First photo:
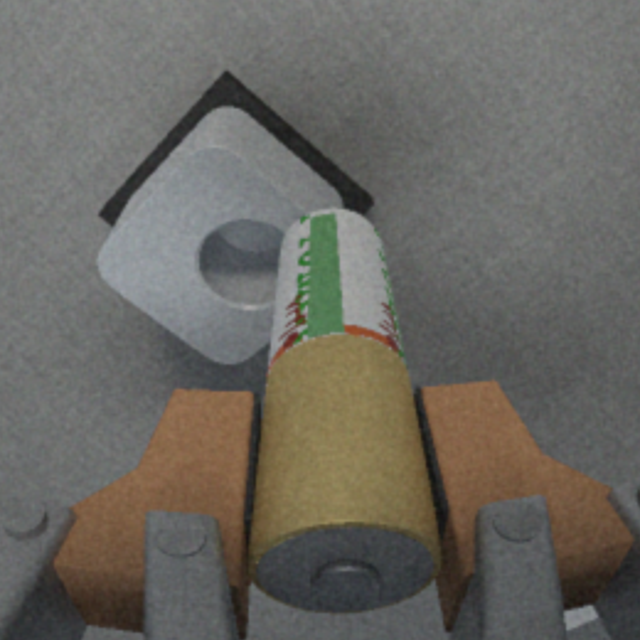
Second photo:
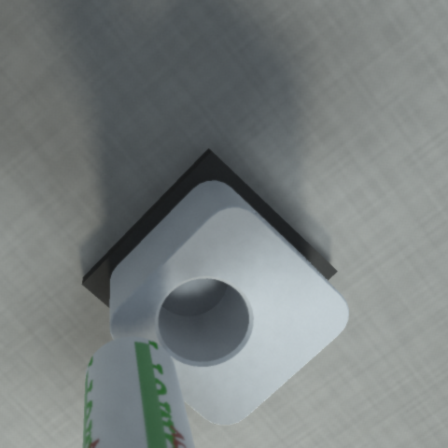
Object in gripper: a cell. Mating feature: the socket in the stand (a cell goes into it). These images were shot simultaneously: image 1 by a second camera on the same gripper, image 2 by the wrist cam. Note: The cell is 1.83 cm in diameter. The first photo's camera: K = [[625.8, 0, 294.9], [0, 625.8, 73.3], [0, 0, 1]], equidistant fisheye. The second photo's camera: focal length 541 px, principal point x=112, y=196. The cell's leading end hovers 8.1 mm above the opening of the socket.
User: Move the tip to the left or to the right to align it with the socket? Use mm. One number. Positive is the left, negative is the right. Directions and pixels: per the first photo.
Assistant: 15.6
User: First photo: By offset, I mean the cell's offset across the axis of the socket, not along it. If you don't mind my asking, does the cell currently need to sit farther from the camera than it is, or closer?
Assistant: farther
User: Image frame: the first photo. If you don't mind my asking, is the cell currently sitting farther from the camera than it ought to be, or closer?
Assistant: closer
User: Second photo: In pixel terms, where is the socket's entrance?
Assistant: x=204, y=322
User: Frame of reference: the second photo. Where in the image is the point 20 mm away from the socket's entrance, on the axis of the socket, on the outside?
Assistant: x=222, y=375
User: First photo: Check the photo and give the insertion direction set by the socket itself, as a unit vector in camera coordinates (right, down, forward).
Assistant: [0.00, -0.24, 0.97]
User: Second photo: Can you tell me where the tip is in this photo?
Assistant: x=130, y=376
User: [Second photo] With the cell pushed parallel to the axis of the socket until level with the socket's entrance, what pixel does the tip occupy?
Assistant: x=129, y=355
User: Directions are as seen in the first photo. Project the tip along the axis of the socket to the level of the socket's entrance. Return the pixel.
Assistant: x=329, y=232
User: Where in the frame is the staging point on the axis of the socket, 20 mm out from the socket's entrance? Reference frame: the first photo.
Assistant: x=239, y=327
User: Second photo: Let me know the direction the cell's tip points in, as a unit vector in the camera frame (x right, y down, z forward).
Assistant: [-0.03, -0.25, 0.97]
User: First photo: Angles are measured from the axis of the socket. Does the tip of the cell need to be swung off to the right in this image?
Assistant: No.
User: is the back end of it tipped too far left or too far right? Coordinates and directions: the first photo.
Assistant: left
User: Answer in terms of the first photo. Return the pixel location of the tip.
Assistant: x=331, y=253
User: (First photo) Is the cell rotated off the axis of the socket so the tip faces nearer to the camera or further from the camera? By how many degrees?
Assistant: Further, 1°
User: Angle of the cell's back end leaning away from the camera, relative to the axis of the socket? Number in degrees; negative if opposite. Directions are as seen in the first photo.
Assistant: -1
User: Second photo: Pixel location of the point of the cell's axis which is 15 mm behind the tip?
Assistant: x=135, y=425
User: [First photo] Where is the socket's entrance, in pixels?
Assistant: x=247, y=266
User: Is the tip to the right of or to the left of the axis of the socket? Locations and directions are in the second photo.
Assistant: Left
